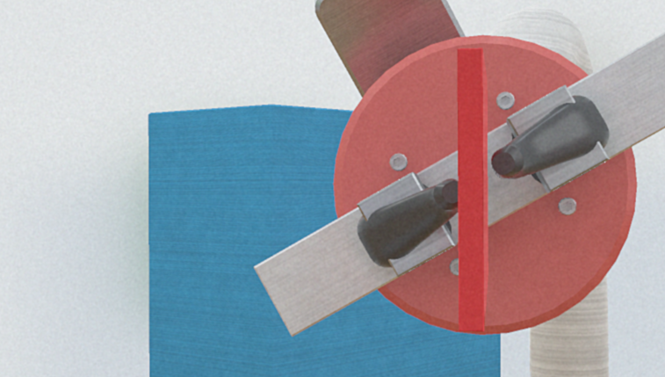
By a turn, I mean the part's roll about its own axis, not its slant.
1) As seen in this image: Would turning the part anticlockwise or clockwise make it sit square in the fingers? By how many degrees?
anticlockwise, 29°

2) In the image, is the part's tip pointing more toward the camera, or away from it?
toward

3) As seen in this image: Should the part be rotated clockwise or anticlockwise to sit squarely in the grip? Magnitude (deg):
anticlockwise, 29°

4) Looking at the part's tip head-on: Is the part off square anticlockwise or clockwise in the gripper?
clockwise
